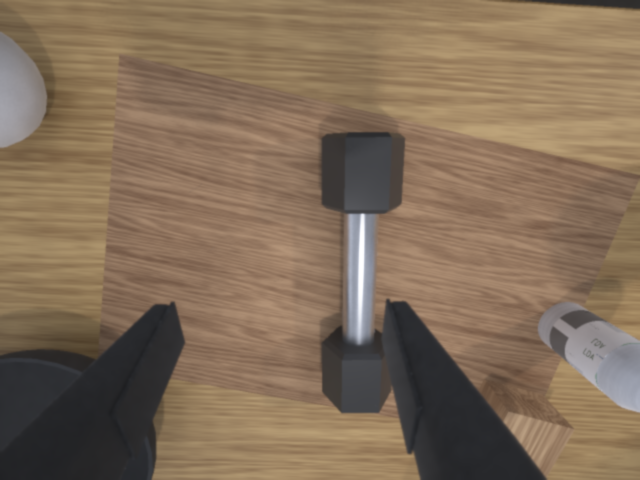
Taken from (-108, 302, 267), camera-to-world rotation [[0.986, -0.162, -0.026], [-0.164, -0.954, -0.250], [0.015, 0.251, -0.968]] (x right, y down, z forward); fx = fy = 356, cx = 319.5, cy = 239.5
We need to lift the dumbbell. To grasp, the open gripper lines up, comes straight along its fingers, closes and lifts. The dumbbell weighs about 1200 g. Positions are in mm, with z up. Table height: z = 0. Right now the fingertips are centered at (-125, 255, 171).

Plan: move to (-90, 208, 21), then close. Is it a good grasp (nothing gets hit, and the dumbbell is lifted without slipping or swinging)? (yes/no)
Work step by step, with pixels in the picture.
Open fingertips: (319, 275) and (400, 274)
Their height above the table: 21 mm
Way in: clear.
The fingers overlap it by 18 mm from their tips.
Width at the pads: 23 mm
Once gripped, the pads press on it head-on.
Weight: about 1200 g
Center of mass: (359, 276)
The pads can hold that.
Answer: yes
